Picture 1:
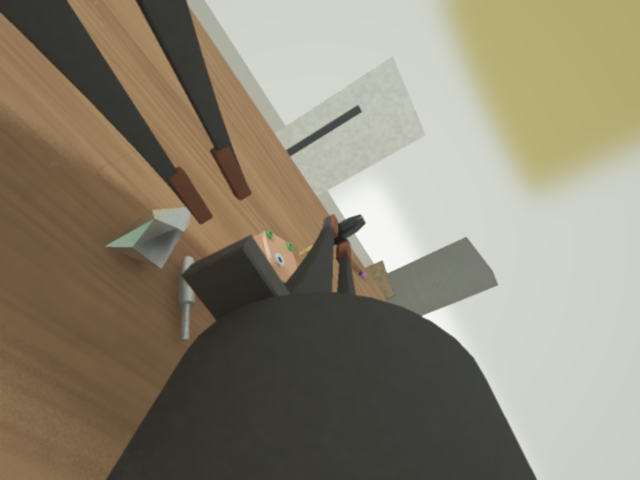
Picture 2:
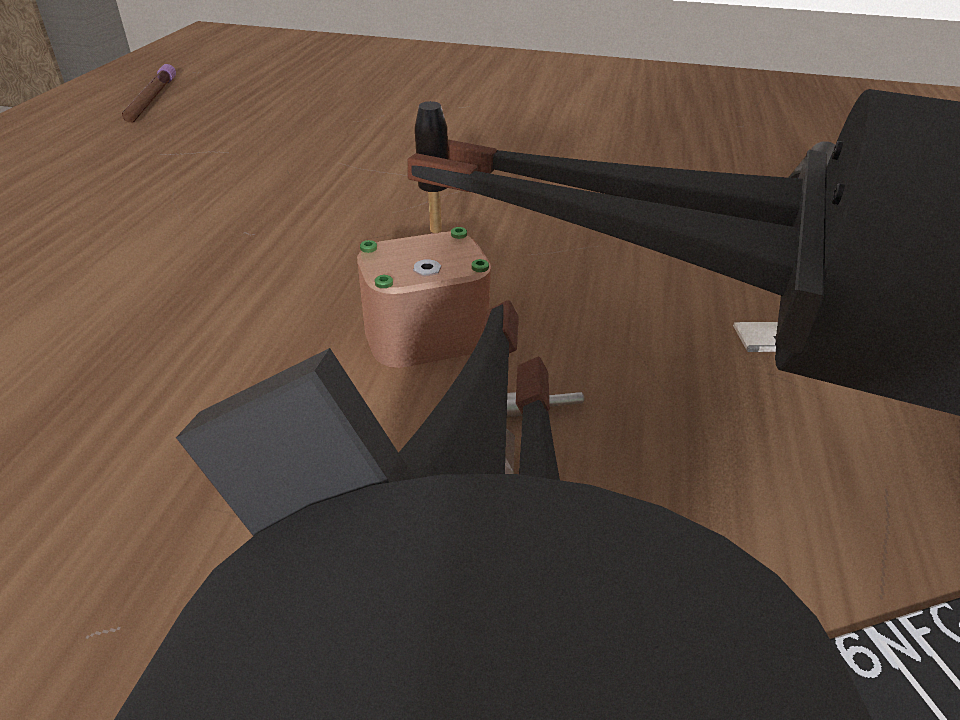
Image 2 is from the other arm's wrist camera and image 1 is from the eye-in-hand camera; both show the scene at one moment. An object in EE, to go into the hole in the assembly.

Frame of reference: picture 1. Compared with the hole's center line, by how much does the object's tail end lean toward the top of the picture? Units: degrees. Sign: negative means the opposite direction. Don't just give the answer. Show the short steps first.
Tip at (300, 255)
30 mm back along its center line: (342, 231)
If it were straight, that would be at (343, 233)
The difference has a component of 2.7 px toward the top of the picture
At about 1.73 px/mm, that's 2.7 / 1.73 = 1.6 mm
Its tail end leans asin(1.6 / 30) = 3° that way, so its tip points toward the bottom of the picture
Answer: +3
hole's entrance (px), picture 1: (280, 259)
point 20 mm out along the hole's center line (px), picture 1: (307, 245)
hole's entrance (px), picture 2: (427, 266)
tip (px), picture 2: (436, 231)
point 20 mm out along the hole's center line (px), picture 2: (425, 216)
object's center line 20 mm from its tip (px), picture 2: (433, 178)
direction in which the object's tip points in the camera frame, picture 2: [0.00, 0.74, 0.67]
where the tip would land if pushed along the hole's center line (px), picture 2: (436, 264)
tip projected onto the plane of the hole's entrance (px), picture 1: (282, 265)
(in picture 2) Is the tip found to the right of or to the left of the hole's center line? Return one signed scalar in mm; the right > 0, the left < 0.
+3.4
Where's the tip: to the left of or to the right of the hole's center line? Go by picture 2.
right
